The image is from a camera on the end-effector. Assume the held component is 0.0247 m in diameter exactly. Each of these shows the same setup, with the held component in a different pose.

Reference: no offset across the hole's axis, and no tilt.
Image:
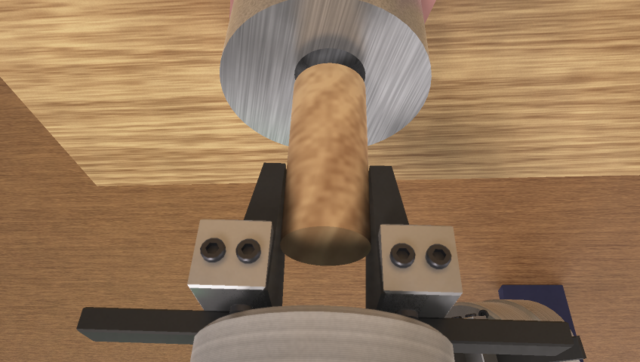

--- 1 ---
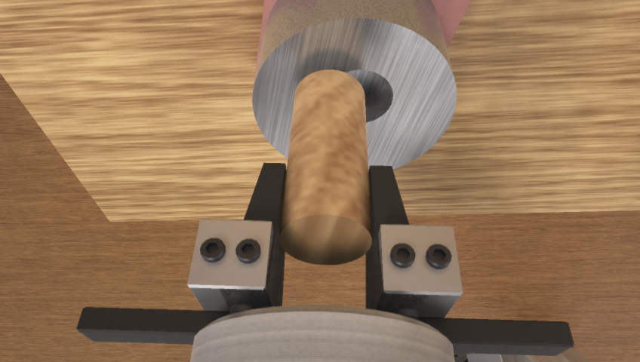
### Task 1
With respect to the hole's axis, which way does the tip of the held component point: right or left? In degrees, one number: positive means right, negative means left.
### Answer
0

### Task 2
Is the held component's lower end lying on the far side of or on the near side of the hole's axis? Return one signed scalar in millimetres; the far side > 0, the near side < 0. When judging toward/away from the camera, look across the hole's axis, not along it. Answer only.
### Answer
-4.8

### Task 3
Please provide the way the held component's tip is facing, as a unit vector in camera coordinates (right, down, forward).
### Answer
[0.03, -0.76, 0.65]

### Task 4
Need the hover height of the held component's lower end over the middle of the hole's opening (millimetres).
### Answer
5.9

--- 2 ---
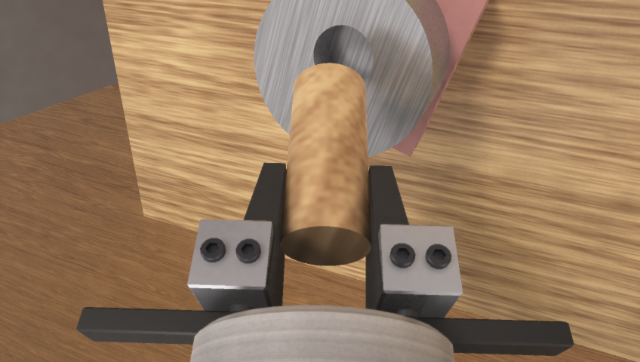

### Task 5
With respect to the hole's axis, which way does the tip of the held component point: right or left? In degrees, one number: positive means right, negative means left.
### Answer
-19

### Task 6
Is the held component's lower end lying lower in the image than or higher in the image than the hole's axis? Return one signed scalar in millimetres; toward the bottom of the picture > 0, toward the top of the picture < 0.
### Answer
4.6

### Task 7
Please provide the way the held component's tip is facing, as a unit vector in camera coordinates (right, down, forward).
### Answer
[0.03, -0.83, 0.56]

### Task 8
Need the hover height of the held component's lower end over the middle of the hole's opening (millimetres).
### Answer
27.2
